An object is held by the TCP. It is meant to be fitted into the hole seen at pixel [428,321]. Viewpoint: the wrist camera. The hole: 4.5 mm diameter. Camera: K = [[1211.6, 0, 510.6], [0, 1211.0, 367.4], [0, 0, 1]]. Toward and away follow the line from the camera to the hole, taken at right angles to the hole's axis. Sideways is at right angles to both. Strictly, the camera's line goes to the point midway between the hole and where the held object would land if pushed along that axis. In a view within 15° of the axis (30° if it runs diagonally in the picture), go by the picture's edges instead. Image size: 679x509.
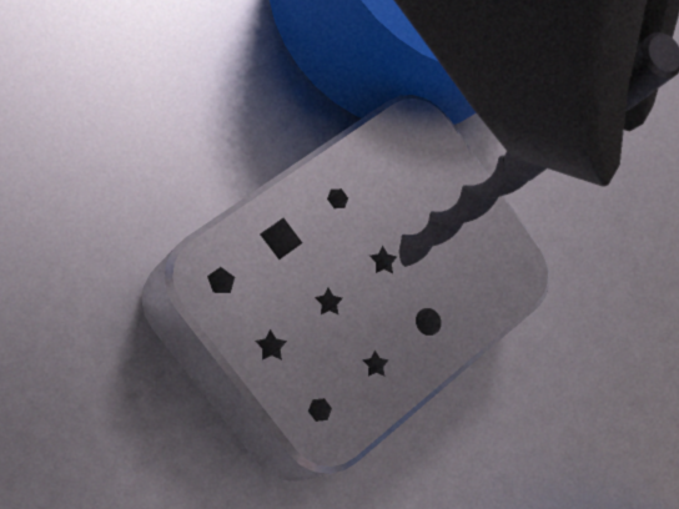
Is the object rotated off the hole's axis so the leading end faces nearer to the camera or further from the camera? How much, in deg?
further, 2°

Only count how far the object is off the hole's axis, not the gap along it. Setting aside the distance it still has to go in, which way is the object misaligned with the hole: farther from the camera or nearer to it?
Nearer

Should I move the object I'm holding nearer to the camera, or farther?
I should move it farther.

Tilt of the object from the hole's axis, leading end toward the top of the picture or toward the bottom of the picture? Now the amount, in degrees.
down, 3°

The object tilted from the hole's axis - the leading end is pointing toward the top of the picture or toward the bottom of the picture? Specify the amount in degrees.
down, 3°

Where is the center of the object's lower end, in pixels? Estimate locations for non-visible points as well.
(405, 251)

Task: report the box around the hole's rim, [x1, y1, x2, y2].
[415, 307, 441, 335]

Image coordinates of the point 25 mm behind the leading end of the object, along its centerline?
(492, 185)

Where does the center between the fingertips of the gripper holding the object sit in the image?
(582, 136)

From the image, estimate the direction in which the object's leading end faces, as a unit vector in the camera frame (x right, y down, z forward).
[-0.42, 0.18, 0.89]

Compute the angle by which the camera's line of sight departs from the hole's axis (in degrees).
27°

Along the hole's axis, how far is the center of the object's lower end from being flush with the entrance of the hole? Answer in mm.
43.9 mm

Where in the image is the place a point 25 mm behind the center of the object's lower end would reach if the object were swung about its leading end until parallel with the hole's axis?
(505, 191)

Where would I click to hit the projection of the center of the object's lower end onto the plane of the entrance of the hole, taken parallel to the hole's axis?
(288, 322)

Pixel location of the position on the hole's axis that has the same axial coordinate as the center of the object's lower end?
(572, 255)
